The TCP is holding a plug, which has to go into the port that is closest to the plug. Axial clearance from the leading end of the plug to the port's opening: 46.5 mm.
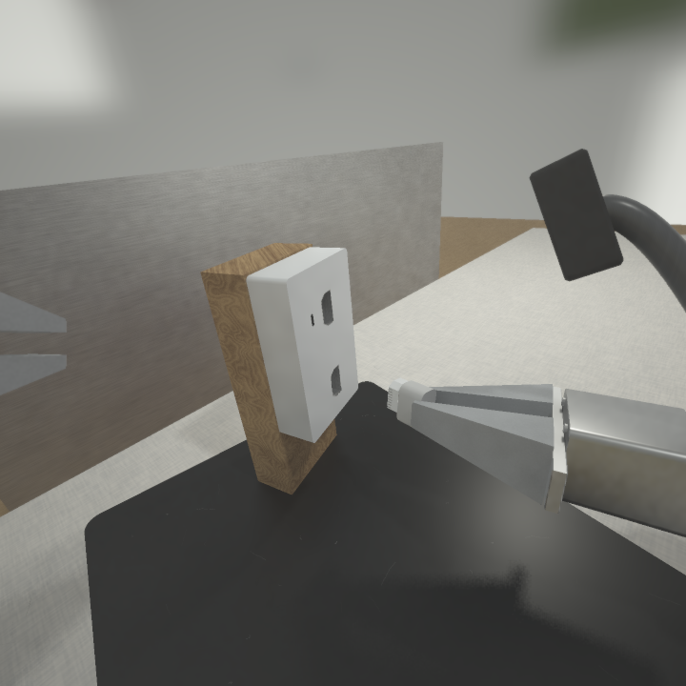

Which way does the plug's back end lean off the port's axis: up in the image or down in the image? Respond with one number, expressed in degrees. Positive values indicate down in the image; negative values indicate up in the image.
10

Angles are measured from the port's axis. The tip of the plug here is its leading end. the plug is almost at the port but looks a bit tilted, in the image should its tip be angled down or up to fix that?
its tip should be angled down.

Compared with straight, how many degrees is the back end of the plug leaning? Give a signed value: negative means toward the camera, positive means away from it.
-17°

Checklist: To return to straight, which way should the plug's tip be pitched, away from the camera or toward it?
The tip should be pitched 17° toward the camera.

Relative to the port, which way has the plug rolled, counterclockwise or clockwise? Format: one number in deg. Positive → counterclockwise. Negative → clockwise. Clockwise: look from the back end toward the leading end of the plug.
-11

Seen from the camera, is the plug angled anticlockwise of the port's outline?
No
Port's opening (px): [335, 382]
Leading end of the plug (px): [393, 394]
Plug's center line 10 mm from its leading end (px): [404, 399]
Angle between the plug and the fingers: 20°
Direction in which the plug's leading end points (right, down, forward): [-0.66, -0.25, 0.71]
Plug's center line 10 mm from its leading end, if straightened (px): [406, 397]
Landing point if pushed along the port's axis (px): [336, 382]
